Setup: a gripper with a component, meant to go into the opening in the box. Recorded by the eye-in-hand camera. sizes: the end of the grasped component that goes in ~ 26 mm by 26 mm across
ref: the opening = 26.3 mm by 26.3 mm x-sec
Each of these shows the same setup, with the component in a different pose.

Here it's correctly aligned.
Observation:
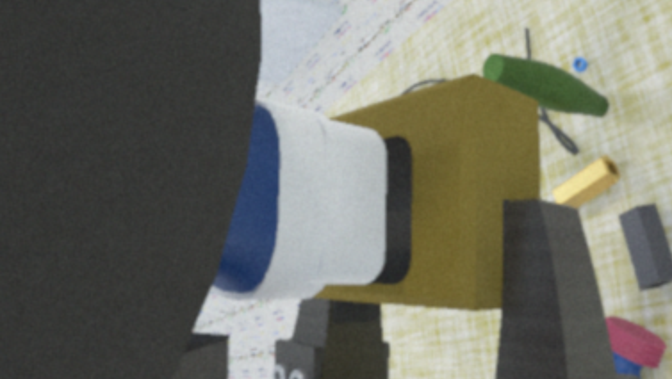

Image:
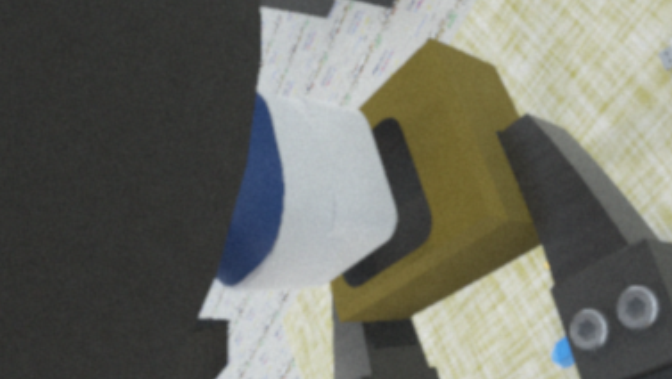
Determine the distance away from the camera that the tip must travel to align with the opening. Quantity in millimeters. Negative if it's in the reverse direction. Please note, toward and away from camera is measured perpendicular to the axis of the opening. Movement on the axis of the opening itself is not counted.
0
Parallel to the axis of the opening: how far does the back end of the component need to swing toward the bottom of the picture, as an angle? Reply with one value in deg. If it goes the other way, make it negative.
0
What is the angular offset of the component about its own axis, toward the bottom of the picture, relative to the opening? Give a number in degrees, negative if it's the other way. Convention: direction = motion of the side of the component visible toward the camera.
0
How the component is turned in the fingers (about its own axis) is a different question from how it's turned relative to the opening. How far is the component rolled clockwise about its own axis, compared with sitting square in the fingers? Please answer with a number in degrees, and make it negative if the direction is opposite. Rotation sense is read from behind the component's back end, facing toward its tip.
-25
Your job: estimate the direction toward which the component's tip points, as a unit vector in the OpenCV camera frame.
[0.78, 0.03, 0.62]

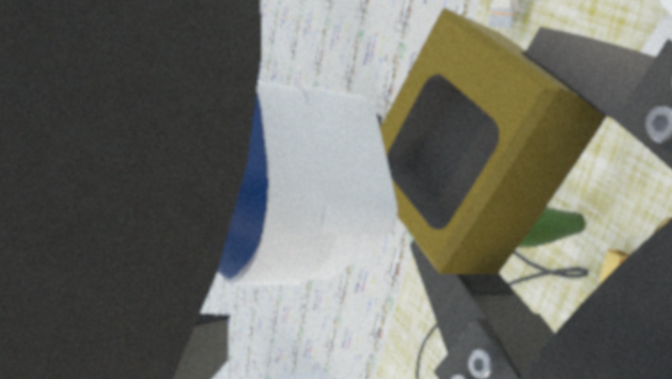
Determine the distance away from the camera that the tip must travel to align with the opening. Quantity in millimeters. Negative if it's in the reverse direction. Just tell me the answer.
5
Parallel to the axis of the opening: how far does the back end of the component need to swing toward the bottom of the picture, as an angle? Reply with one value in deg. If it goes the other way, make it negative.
-2
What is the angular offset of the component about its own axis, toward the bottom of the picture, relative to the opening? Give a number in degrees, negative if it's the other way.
27
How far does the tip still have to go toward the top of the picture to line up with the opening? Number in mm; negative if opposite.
10
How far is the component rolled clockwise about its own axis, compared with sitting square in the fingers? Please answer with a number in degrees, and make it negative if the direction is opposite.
-21
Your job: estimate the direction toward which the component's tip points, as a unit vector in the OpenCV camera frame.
[0.86, 0.02, 0.50]

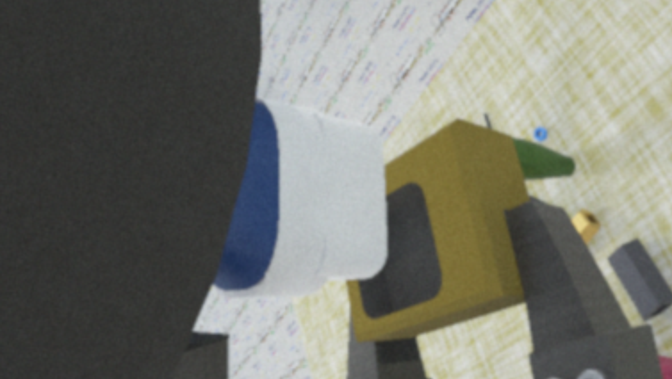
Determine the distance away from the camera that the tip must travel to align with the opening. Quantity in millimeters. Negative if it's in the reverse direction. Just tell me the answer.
11
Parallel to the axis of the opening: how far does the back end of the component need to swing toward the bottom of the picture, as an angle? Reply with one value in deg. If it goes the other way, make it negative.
0
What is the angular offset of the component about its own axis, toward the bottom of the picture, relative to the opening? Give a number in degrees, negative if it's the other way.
13
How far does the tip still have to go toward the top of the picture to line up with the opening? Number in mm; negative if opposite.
-8
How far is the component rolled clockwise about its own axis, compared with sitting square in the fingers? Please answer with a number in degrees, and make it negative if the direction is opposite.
-4
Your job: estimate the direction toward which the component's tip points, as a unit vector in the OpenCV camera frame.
[0.78, 0.03, 0.62]

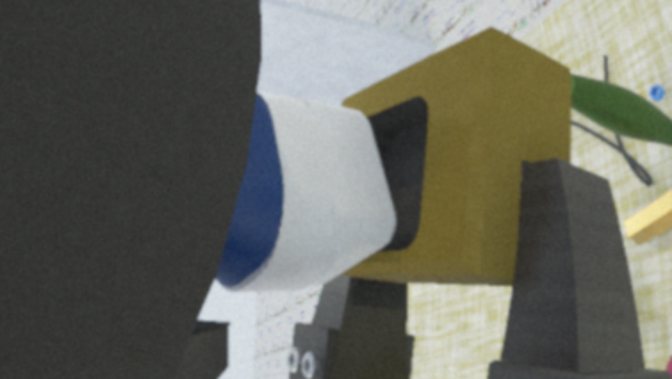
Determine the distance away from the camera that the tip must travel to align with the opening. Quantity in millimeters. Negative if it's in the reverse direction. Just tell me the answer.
-5
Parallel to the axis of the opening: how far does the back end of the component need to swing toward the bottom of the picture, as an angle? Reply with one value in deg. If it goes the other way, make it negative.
-4
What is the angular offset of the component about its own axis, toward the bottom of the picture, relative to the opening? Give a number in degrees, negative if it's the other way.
-22
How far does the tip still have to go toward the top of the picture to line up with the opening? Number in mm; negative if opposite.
6
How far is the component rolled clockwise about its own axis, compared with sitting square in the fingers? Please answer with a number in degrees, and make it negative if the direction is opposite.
-22
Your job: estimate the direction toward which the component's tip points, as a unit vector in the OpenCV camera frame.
[0.78, 0.03, 0.62]
